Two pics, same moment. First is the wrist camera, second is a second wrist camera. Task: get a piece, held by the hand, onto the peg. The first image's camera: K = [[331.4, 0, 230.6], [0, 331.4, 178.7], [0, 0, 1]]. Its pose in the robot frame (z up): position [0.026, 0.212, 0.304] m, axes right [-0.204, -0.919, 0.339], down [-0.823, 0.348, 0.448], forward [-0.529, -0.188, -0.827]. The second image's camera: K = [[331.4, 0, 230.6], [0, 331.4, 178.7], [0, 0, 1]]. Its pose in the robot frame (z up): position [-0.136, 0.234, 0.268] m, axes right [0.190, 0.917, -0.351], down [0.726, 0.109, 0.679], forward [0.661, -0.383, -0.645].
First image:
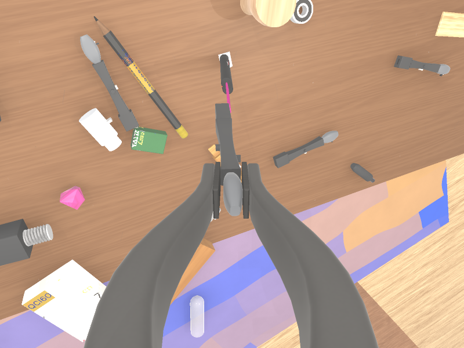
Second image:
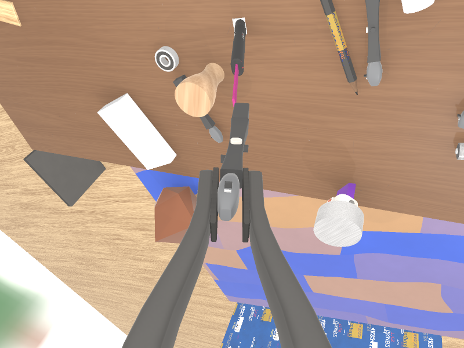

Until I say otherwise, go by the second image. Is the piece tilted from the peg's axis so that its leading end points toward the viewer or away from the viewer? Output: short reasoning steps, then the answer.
If it were straight, the piece would be seen about 32° from end-on
It's seen about 25° from end-on
Its tail end leans 32 - 25 = 7° toward the viewer, so its leading end points away from the viewer
=> away
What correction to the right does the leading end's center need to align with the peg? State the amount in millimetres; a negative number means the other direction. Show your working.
Leading end at (241, 113), peg at (234, 103)
Gap along the axis ≈ 8.9 mm
Pushed straight on, it lands at (242, 104)
Its miss has a component of 8.1 px to the right
Scale that way ≈ 1.79 px/mm
Offset = 8.1 / 1.79 = 4.5 mm
=> -4.5
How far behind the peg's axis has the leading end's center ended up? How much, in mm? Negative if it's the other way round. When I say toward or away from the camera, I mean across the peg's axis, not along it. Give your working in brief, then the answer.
The second image: leading end at (241, 113), peg at (234, 103)
The first image: leading end at (222, 112), peg at (229, 108)
Let g be the gap along the axis, d the offset away from the second image's camera, and s the offset to the right in the second image
s ≈ 4.5 mm
In the second image it looks 5.0 mm out along the axis: 0.5 g + 0.87 d - 0.02 s = 5.0
In the first image it looks 1.9 mm out along the axis: 0.35 g - 0.93 d - 0.12 s = 1.9
Solving: g = 8.9 mm, d = 0.7 mm
=> 0.7
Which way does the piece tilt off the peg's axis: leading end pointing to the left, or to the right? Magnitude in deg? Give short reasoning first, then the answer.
Leading end at (241, 113)
50 mm back along its center line: (233, 164)
If it were straight, that would be at (238, 175)
The difference has a component of 5.7 px to the left
At about 2.36 px/mm, that's 5.7 / 2.36 = 2.4 mm
Its tail end leans asin(2.4 / 50) = 3° that way, so its leading end points to the right
=> right, 3°
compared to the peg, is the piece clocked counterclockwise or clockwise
clockwise
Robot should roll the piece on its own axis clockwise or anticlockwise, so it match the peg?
anticlockwise
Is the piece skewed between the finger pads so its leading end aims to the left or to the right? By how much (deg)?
right, 5°
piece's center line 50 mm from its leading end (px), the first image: (228, 163)
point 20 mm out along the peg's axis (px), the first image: (230, 121)
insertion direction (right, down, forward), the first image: [-0.04, -0.53, 0.84]
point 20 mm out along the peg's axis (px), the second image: (232, 123)
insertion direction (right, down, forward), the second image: [0.05, -0.68, 0.73]
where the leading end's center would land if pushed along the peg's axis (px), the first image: (221, 107)
